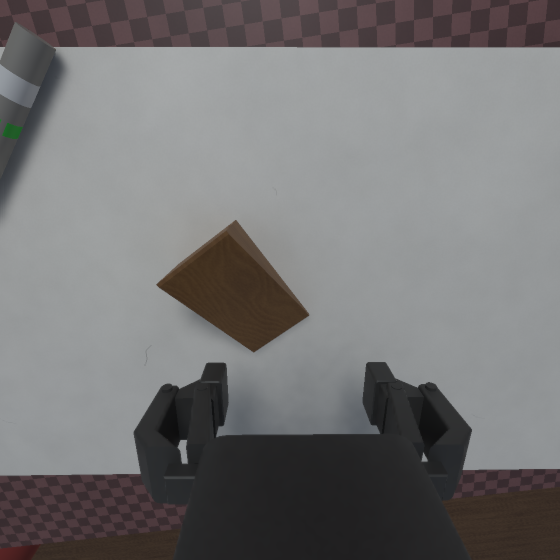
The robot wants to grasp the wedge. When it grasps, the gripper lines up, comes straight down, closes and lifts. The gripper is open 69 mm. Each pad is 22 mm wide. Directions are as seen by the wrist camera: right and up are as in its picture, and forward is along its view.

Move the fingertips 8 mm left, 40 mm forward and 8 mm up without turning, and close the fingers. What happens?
A finger catches its edge, and pushes it aside.

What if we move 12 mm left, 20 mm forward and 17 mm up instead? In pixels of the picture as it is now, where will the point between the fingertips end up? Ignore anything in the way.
(273, 341)

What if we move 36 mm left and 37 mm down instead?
(224, 456)

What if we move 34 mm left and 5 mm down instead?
(228, 392)

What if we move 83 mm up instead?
(296, 219)

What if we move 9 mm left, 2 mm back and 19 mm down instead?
(278, 422)

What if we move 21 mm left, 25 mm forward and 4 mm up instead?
(257, 362)
